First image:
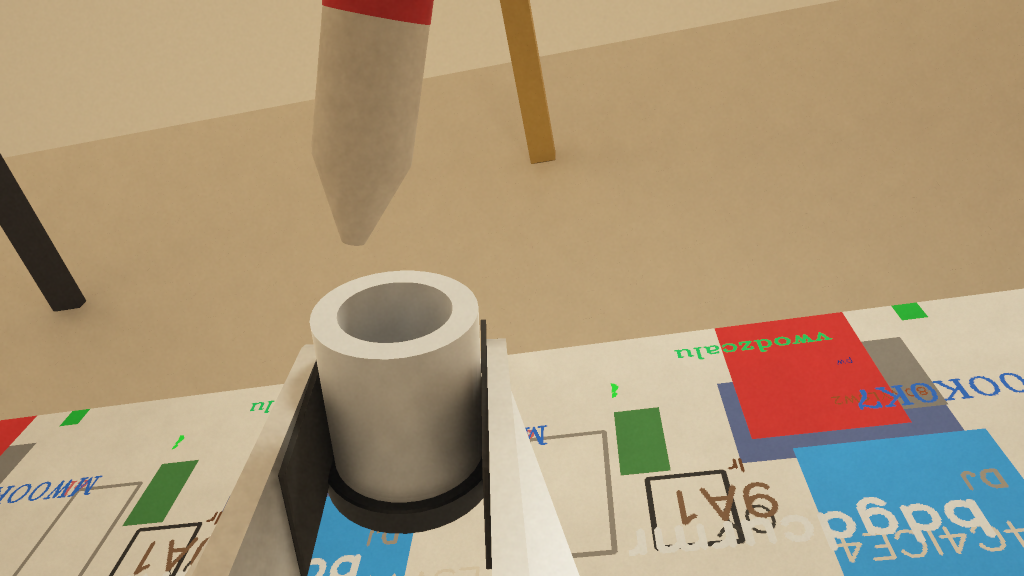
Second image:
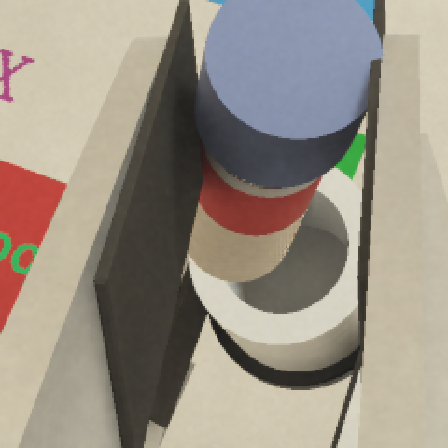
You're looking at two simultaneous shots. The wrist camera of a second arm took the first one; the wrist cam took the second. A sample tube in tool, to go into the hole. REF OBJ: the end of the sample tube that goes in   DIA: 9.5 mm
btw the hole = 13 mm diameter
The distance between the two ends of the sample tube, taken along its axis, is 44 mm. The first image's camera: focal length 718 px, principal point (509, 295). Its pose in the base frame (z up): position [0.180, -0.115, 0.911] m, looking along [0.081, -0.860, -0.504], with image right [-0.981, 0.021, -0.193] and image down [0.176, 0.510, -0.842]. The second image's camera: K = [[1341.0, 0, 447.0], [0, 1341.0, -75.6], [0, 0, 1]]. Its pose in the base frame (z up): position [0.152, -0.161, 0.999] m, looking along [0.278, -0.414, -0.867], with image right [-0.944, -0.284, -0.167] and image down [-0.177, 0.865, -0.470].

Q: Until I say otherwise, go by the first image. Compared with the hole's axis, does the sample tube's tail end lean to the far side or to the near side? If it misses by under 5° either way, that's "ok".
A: Far side
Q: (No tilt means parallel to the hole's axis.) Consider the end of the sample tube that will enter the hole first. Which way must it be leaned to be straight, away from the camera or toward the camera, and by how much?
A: Away from the camera, 6°
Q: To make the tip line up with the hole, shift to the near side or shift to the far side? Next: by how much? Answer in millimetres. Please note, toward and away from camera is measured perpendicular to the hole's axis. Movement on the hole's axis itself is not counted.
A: Far side, 3 mm
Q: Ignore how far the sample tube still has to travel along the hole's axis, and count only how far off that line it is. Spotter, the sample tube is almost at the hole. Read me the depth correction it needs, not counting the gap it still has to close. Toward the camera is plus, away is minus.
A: -3 mm
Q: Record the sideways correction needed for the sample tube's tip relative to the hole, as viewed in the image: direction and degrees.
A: Right, 13°
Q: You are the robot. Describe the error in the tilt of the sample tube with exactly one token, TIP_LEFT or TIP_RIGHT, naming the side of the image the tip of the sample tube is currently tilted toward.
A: TIP_LEFT
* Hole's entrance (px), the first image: (395, 310)
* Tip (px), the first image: (353, 241)
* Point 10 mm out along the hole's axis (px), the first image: (386, 230)
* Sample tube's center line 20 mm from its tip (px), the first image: (375, 32)
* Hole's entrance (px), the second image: (283, 246)
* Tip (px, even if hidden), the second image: (228, 255)
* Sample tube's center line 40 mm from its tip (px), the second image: (287, 79)
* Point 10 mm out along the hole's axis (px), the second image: (272, 223)
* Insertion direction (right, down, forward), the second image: [-0.01, 0.43, 0.90]
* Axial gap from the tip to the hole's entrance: 11 mm
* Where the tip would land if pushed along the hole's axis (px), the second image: (243, 278)
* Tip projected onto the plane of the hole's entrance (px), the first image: (365, 330)
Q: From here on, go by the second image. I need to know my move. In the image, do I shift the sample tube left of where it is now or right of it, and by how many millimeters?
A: Right of it, 4 mm
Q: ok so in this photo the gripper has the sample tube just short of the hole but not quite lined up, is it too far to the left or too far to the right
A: too far to the left
